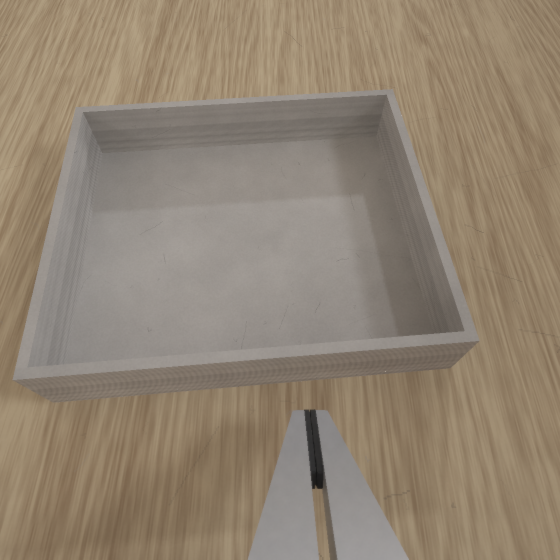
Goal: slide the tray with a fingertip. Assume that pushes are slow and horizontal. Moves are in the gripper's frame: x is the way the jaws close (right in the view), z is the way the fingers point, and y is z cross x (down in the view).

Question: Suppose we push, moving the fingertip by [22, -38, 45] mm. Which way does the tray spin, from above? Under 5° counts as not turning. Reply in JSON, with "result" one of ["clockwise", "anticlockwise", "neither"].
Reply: {"result": "anticlockwise"}

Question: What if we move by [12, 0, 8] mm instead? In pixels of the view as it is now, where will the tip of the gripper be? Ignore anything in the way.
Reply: [341, 401]

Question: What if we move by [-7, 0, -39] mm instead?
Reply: [290, 518]

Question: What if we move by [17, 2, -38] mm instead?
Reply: [388, 519]
